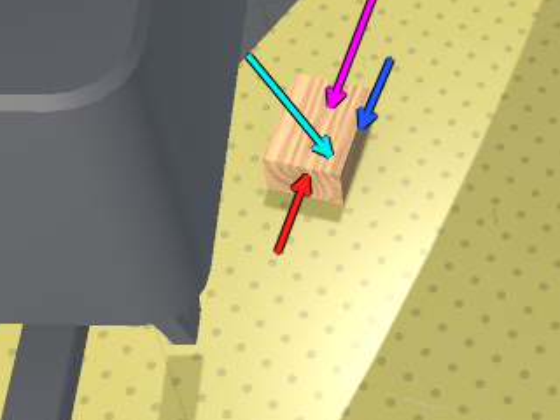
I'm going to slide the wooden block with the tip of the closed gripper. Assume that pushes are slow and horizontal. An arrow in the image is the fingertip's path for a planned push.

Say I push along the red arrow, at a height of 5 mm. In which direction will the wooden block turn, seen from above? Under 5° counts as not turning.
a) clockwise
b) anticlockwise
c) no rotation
c
